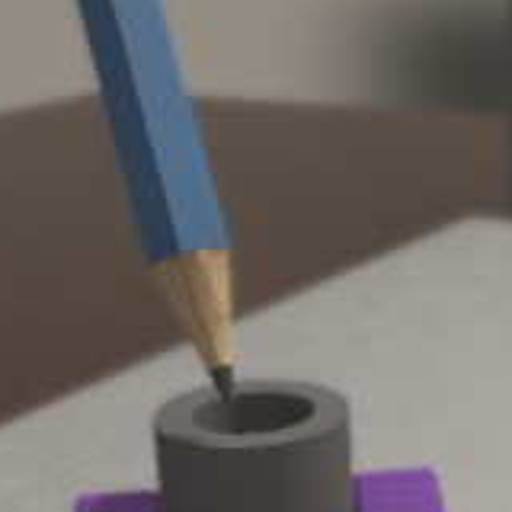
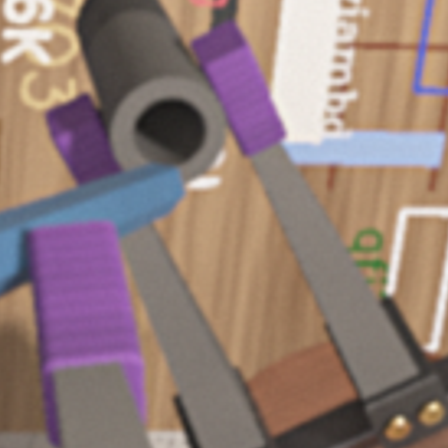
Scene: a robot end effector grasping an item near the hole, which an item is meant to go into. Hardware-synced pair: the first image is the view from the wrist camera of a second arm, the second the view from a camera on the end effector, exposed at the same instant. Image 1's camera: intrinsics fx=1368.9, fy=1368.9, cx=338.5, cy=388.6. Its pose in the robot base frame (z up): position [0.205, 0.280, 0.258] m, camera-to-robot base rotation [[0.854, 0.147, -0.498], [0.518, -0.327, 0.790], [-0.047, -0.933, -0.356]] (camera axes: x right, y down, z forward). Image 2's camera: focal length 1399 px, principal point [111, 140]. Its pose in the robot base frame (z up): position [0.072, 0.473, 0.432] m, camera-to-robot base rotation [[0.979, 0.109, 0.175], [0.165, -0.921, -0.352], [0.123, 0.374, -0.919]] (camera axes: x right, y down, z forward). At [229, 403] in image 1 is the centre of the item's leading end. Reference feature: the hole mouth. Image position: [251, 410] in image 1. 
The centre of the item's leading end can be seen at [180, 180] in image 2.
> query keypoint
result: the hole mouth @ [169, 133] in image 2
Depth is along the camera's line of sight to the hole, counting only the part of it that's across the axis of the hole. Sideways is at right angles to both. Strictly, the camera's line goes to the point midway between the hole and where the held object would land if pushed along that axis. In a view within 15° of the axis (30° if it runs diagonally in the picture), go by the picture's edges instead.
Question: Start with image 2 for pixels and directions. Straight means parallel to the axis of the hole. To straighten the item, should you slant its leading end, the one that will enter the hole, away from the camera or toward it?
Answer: toward

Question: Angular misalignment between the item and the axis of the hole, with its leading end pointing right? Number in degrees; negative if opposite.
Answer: +13.0

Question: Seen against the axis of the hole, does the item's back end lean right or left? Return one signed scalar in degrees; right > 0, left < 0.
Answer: -13.0

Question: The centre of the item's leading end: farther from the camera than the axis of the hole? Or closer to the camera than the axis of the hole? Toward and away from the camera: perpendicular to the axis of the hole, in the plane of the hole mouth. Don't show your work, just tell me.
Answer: farther
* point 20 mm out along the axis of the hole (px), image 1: [238, 224]
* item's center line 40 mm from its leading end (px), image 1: [126, 27]
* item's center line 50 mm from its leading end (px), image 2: [105, 210]
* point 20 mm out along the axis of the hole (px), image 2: [188, 175]
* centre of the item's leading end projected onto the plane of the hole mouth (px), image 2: [176, 173]
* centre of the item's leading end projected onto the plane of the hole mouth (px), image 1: [232, 437]

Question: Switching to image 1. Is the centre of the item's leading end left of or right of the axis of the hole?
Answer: left

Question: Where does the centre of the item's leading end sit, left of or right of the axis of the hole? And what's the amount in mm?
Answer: left, 2.2 mm
